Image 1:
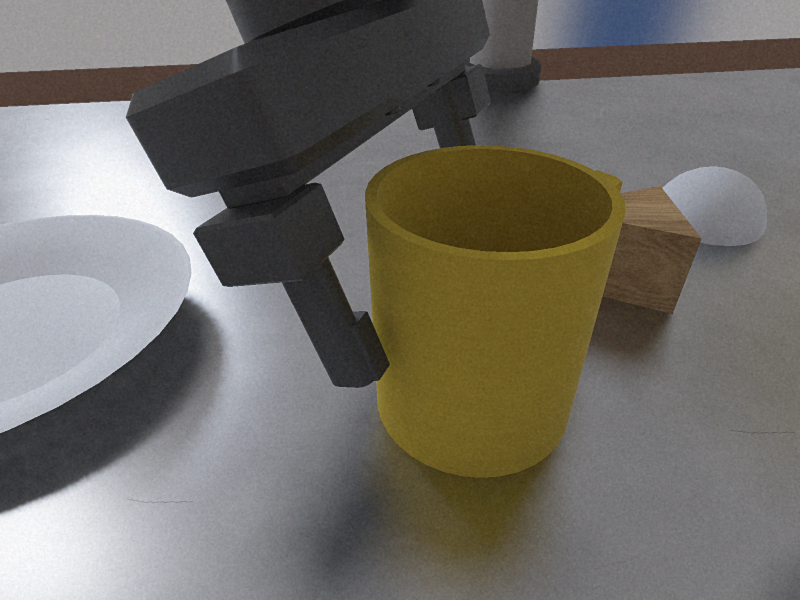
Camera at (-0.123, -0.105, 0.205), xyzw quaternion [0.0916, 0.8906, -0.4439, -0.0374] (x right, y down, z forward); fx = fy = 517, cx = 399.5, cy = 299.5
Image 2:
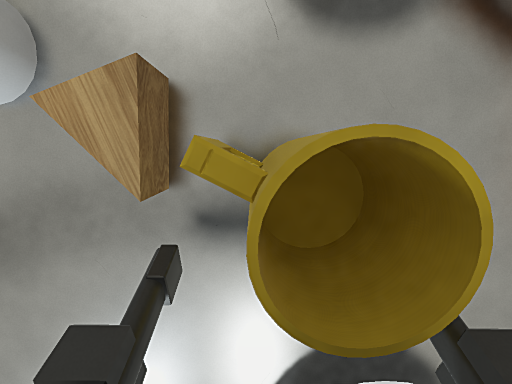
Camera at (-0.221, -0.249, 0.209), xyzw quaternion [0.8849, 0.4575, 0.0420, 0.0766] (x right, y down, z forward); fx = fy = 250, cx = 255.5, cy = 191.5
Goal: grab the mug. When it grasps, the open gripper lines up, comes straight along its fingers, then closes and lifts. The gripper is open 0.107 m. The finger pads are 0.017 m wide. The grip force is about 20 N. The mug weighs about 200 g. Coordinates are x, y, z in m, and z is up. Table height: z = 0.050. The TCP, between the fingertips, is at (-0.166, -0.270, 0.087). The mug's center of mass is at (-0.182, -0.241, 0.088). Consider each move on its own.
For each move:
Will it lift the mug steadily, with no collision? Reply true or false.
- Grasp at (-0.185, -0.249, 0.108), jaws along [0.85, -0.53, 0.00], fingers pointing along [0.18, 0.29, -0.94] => true
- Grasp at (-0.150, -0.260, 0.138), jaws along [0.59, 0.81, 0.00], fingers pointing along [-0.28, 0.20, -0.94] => false
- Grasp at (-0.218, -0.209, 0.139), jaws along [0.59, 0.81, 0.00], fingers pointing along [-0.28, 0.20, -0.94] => false
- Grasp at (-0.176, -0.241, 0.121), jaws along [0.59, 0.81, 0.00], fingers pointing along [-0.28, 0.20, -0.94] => true
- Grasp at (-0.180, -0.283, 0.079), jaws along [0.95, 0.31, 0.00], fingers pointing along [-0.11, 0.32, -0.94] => false
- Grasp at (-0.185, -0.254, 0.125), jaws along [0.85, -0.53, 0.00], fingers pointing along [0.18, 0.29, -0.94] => true
